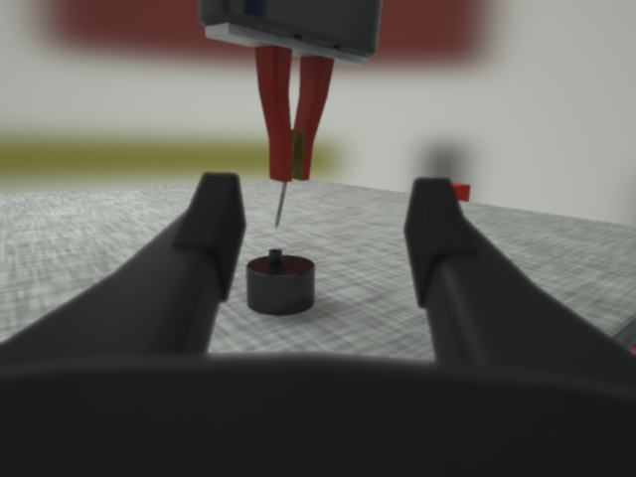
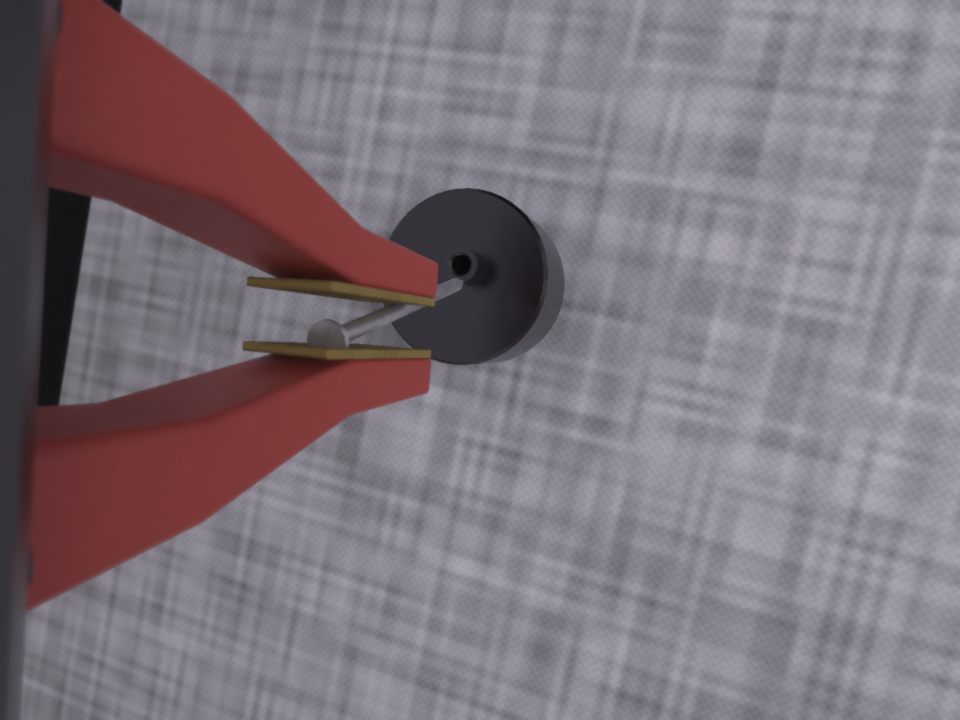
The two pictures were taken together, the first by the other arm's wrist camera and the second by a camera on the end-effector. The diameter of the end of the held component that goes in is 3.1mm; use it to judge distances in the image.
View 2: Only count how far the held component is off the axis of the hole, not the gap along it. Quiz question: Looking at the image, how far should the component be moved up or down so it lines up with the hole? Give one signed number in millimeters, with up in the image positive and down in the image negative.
+3.9 mm

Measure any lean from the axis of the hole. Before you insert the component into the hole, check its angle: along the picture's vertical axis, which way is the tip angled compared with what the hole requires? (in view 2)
Up

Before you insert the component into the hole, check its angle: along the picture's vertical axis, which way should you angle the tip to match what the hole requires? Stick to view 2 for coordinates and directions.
Down

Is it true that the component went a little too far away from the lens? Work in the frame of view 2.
No
